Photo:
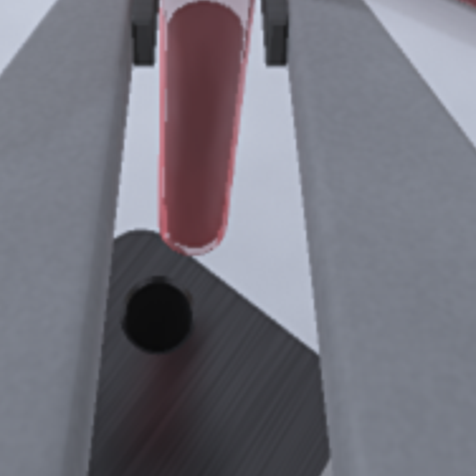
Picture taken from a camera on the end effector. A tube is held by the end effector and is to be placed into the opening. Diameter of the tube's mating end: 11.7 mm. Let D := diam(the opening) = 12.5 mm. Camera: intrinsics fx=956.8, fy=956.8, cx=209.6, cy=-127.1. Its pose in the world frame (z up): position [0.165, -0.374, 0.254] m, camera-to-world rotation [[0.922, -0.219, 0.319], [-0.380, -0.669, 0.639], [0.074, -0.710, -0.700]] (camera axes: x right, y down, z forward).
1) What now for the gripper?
Move the tube 4.2 mm left and 5.8 mm closer to the camera. Then slide it straight in.
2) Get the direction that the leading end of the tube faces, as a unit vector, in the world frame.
[0.03, 0.00, -1.00]
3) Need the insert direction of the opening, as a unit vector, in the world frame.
[0.00, 0.00, -1.00]
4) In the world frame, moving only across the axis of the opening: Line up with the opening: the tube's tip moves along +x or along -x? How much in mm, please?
-x, 6.4 mm
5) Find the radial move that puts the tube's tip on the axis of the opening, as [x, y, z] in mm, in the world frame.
[-6.4, -3.2, 0.0]
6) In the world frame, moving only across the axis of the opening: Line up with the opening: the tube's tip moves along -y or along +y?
-y
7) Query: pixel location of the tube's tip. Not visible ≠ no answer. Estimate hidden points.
(192, 224)
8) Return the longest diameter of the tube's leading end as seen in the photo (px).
62 px
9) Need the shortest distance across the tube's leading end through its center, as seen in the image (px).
59 px
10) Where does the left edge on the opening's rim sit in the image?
(125, 310)
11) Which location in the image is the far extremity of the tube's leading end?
(195, 195)
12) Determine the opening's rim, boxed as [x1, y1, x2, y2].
[124, 280, 192, 350]
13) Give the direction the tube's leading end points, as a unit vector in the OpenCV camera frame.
[-0.04, 0.70, 0.71]
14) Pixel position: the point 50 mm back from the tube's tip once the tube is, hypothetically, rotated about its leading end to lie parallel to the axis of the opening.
(215, 54)
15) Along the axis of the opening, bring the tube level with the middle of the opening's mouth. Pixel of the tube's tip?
(184, 285)
